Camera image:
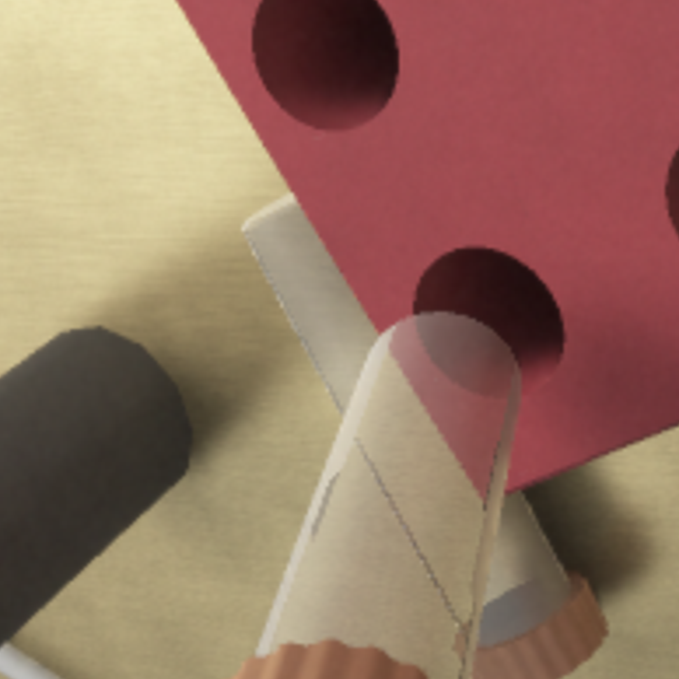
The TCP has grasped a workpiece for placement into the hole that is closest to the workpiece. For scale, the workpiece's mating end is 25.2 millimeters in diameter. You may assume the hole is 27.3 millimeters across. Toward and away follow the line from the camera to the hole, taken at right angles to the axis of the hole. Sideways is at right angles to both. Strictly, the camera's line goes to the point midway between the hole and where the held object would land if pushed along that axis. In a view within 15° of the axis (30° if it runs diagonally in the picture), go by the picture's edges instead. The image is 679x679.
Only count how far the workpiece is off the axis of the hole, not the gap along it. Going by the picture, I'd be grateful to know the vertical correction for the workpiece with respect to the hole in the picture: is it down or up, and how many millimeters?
Up, 1.9 mm

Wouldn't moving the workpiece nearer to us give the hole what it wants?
Yes

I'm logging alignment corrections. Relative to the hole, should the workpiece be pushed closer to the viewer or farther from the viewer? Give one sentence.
It should be pushed closer to the viewer.

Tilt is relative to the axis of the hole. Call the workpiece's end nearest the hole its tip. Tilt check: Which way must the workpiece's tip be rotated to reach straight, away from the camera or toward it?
The tip must be rotated 16° toward the camera.

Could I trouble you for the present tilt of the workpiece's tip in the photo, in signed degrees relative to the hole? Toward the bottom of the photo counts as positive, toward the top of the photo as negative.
-12°

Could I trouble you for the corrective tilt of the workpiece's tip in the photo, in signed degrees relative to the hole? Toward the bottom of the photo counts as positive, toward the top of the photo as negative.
+12°
